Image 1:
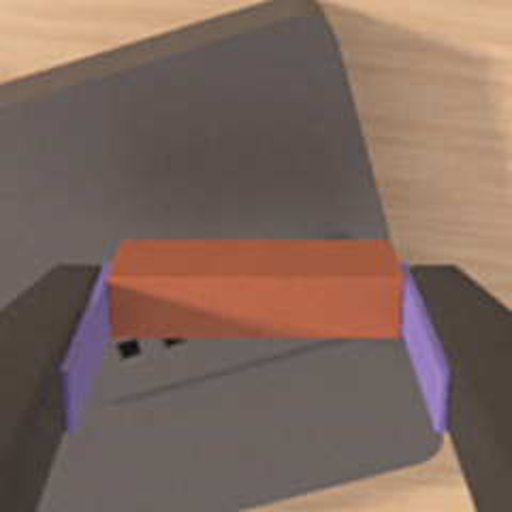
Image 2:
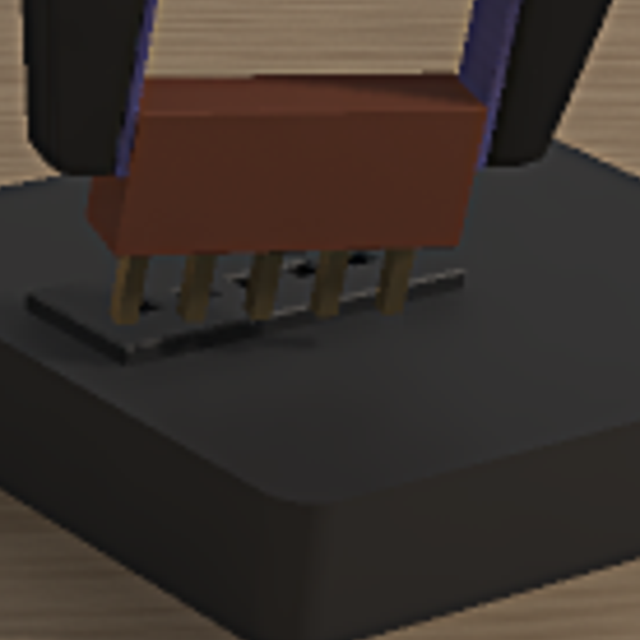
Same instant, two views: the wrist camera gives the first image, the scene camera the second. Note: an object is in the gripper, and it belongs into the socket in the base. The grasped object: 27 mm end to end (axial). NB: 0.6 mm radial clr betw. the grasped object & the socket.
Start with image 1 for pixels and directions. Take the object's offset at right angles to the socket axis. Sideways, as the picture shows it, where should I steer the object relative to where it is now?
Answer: Further left
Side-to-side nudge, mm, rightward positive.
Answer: -7.1 mm
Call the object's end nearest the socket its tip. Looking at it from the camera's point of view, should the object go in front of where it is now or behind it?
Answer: behind
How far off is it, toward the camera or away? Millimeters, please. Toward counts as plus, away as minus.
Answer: +16.2 mm
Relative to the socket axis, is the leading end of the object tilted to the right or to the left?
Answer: Right
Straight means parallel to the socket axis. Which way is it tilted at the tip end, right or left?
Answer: right
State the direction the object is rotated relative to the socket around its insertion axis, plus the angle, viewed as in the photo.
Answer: clockwise, 17°
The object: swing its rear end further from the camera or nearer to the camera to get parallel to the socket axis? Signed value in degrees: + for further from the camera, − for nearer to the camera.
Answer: 6
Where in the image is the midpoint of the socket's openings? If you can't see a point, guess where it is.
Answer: [217, 326]
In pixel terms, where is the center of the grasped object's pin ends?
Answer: [255, 246]
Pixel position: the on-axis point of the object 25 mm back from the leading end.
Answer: [255, 303]
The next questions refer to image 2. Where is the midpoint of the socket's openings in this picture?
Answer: [249, 279]
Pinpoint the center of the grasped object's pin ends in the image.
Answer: [257, 313]
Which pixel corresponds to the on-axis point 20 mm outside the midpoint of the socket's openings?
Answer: [266, 115]
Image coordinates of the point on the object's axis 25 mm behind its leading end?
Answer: [297, 109]
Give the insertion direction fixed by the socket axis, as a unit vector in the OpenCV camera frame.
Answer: [-0.08, 0.92, 0.38]
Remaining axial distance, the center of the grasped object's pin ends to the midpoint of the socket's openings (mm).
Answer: 3.1 mm
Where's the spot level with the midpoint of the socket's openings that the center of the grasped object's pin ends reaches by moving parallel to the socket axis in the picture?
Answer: [254, 339]
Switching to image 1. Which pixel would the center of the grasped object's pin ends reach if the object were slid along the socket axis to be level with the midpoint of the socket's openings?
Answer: [255, 239]
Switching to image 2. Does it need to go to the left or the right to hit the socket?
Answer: left
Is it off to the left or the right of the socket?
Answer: right
